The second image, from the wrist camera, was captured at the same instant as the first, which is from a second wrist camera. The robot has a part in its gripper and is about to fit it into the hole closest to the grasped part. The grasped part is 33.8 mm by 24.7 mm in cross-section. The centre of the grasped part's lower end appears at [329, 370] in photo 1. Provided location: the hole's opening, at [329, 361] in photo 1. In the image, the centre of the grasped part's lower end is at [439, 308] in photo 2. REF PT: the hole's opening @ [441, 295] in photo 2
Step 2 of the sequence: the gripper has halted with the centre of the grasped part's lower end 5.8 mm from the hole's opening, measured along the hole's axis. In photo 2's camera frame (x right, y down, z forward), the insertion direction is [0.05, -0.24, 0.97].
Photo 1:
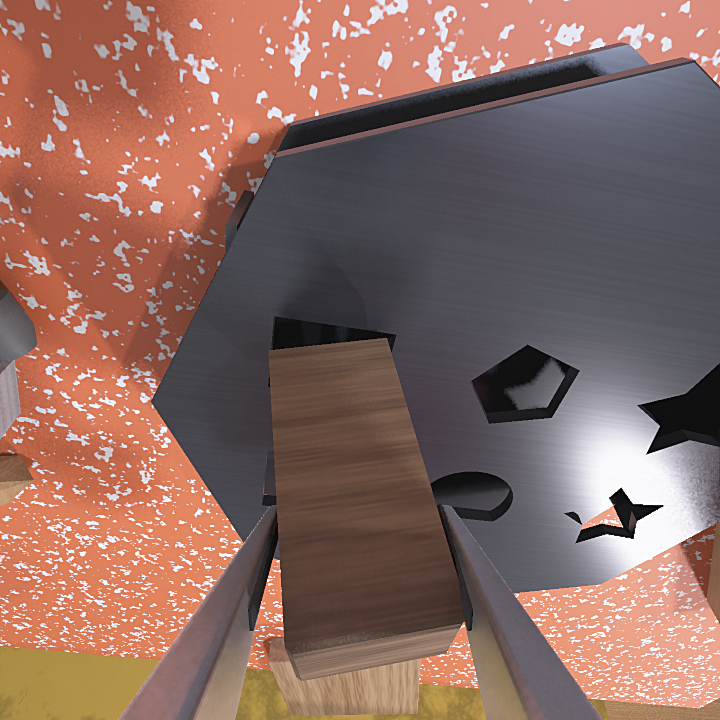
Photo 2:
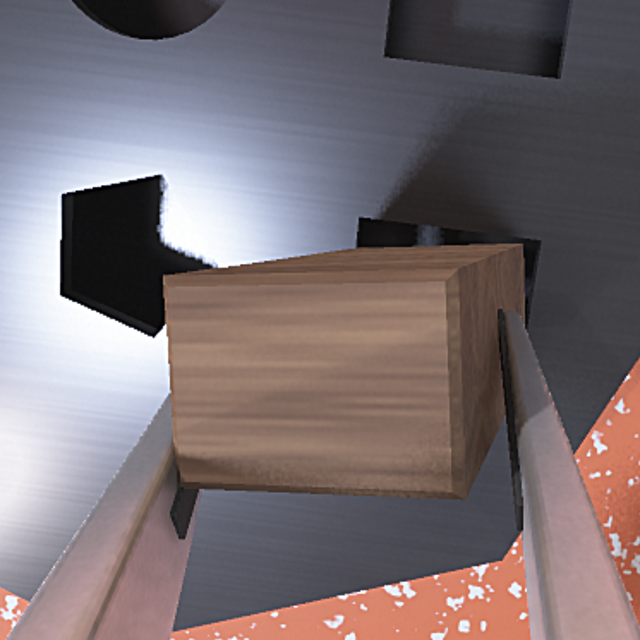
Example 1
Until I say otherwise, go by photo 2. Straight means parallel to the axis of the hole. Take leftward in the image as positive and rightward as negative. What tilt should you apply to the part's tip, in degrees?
10°

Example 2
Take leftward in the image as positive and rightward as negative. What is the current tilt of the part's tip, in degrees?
-10°

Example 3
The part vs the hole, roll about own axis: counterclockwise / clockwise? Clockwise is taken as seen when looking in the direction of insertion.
Counterclockwise

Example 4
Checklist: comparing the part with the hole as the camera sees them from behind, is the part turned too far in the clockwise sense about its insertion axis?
No

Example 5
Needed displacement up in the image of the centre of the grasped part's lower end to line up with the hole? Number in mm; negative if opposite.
1

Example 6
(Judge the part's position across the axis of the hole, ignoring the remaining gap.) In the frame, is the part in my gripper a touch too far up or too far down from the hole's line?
down

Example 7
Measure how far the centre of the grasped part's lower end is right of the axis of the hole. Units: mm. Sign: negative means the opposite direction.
0

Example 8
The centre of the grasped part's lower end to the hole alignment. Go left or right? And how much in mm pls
0 mm

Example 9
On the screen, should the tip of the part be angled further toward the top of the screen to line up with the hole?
Yes

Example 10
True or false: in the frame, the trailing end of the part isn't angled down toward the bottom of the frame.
True
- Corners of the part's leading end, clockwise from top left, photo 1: [272, 350], [381, 338], [378, 388], [281, 399]
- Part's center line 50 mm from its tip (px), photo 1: [355, 525]
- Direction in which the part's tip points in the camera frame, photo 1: [-0.17, -0.72, 0.67]
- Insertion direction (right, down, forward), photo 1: [0.00, -0.62, 0.78]
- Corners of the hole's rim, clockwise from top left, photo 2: [358, 216], [541, 240], [520, 371], [344, 347]
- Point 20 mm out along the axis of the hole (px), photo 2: [439, 321]
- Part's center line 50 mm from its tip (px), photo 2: [372, 347]
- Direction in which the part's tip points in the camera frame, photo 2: [0.23, -0.10, 0.97]
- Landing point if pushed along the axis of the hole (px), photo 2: [439, 300]
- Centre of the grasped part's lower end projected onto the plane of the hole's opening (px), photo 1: [330, 358]

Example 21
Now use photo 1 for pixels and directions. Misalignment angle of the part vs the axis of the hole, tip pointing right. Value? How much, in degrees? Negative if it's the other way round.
-10
